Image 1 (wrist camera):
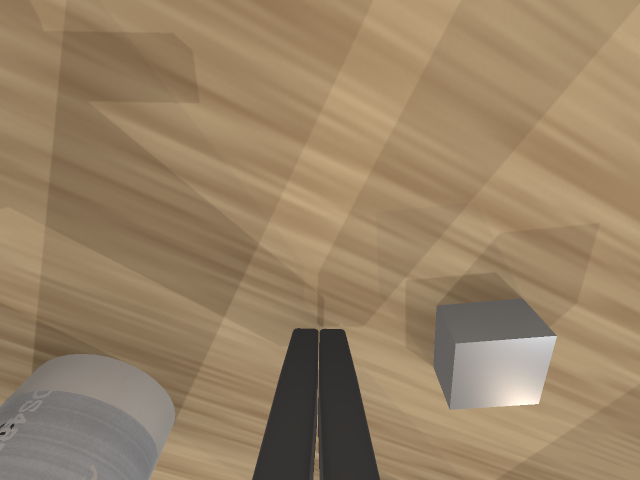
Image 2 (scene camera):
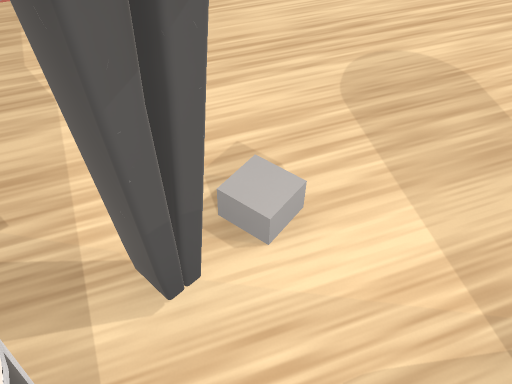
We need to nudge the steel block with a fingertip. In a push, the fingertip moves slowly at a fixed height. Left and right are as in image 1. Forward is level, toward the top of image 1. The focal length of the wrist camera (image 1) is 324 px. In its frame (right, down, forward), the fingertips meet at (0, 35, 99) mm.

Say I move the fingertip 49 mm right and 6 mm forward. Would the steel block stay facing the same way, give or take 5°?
No.
